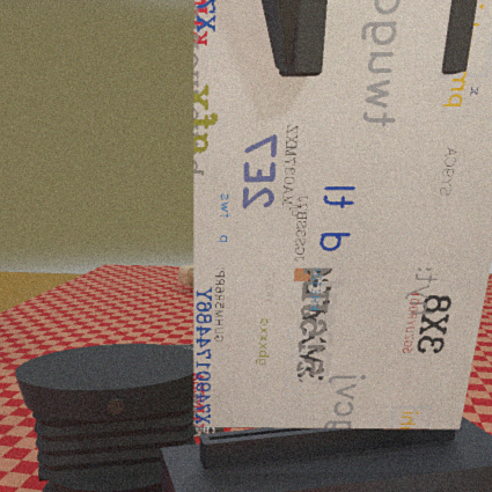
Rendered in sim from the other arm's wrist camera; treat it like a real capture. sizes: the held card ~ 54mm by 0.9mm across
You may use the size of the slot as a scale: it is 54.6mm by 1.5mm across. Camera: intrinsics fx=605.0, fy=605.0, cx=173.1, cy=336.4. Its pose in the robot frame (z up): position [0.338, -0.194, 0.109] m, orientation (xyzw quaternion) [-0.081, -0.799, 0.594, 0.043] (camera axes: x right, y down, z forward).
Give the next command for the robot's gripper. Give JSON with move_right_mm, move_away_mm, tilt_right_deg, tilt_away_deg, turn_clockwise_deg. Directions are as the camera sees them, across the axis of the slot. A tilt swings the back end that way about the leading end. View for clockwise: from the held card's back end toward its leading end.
{"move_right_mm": 1.2, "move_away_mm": 7.7, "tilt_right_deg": -2, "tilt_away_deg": 5, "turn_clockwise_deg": -12}
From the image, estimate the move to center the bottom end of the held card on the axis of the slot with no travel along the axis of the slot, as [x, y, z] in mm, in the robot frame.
[-4.4, -6.5, 0.0]
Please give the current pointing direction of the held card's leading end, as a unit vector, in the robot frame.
[0.00, -0.09, -1.00]
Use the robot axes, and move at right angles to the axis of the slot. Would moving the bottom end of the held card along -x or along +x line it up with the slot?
-x
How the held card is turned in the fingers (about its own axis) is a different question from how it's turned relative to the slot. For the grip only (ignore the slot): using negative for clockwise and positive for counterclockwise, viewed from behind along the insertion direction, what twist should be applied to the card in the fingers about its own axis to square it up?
13°
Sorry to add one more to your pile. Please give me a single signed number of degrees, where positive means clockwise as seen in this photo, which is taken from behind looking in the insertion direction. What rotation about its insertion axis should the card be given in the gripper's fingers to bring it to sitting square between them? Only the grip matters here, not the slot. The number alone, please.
-13
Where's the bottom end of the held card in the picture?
(325, 427)
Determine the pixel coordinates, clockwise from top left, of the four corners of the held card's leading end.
(200, 425), (450, 427), (452, 429), (200, 427)
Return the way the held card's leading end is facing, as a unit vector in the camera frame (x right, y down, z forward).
[0.01, 0.93, 0.38]
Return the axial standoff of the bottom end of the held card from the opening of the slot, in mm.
3
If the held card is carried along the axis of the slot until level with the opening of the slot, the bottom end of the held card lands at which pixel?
(324, 440)
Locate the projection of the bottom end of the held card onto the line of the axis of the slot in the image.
(331, 412)
